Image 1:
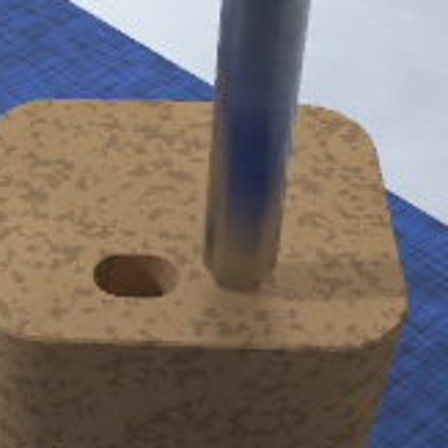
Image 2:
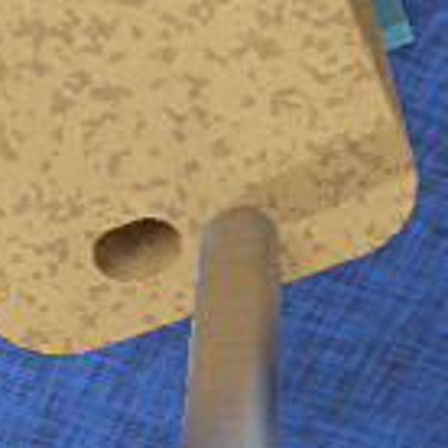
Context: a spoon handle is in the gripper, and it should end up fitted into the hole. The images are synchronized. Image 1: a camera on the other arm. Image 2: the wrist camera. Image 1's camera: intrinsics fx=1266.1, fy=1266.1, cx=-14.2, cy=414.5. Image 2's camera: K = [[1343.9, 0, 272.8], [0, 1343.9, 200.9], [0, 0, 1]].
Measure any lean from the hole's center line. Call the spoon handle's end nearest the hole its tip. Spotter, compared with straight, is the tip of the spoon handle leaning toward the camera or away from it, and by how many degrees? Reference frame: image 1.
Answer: Toward the camera, 3°
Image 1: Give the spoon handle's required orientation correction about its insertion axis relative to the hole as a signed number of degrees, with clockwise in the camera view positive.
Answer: -12°
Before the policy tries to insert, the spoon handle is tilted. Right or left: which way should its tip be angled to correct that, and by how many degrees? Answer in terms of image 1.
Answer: Left, 3 degrees
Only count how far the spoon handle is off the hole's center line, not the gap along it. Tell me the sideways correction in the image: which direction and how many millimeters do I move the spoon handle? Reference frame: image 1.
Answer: Left, 15 mm
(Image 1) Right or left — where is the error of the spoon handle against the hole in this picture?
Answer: Right
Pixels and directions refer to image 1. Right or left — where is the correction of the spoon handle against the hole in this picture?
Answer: Left
